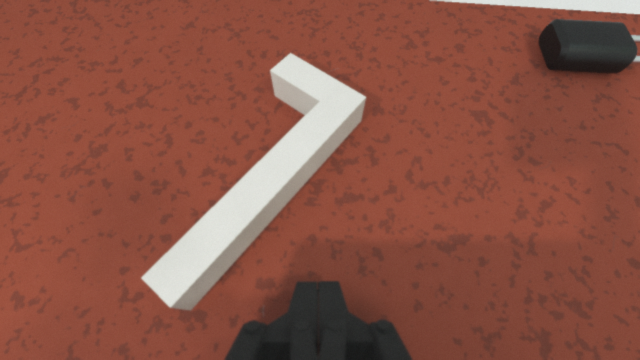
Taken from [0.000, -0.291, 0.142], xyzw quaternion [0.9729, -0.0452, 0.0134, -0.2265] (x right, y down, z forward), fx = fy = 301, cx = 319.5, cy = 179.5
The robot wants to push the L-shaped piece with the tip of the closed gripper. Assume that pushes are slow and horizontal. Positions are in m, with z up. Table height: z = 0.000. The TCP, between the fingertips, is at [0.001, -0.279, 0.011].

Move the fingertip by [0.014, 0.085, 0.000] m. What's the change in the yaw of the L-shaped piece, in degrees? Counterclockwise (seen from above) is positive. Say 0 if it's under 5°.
12

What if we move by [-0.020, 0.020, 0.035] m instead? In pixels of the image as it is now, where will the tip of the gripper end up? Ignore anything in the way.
[251, 228]

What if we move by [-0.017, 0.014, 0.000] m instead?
[275, 264]

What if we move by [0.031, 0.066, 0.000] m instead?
[365, 151]
